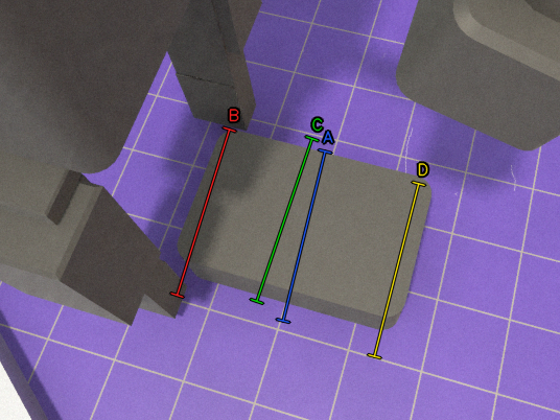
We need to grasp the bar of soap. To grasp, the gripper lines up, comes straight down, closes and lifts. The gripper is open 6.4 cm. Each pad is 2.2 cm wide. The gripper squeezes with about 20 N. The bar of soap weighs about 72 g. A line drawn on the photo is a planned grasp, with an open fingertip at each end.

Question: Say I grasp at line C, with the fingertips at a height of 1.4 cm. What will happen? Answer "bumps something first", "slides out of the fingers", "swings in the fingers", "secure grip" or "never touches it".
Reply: secure grip
